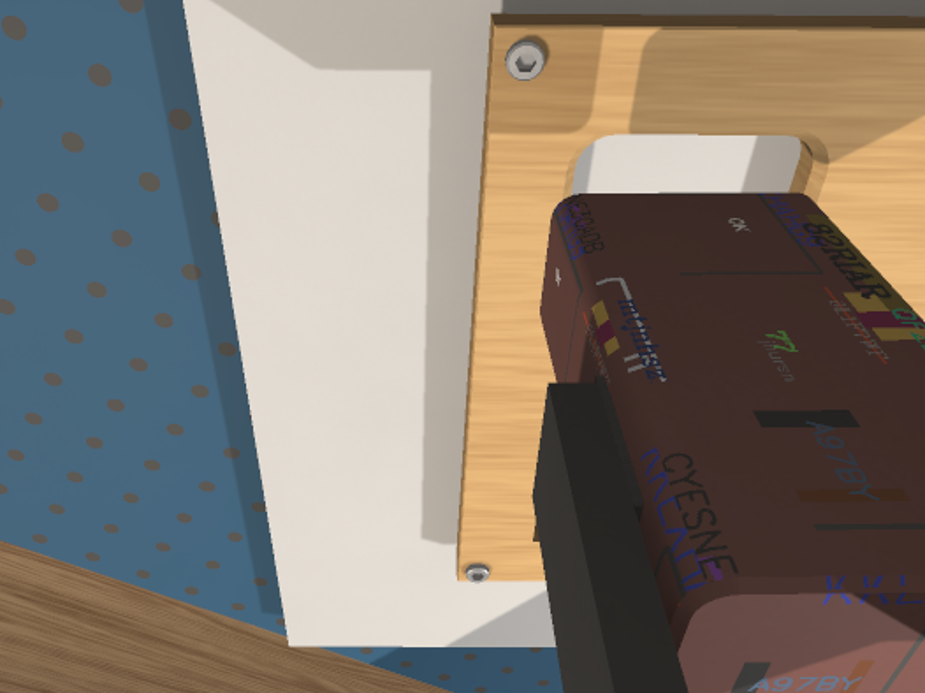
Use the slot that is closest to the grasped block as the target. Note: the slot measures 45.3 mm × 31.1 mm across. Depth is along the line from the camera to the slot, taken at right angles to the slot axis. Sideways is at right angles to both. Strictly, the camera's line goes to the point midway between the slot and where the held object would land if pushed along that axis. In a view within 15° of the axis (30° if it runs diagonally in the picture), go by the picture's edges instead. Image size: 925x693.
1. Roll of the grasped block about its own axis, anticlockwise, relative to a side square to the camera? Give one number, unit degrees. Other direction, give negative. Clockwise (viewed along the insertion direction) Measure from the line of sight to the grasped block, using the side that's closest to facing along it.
-33
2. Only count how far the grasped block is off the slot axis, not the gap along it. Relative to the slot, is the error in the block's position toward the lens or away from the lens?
Toward the lens
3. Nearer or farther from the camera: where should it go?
farther
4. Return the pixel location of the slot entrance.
(686, 214)
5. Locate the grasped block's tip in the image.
(669, 262)
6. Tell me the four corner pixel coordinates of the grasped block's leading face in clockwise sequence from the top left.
(558, 196), (811, 194), (768, 320), (542, 322)
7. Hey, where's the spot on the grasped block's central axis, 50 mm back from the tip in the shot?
(809, 526)
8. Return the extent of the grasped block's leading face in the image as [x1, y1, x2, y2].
[542, 194, 811, 322]
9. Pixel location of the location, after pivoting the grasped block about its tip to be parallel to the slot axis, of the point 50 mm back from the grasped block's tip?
(803, 526)
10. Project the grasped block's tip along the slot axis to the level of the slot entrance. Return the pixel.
(624, 173)
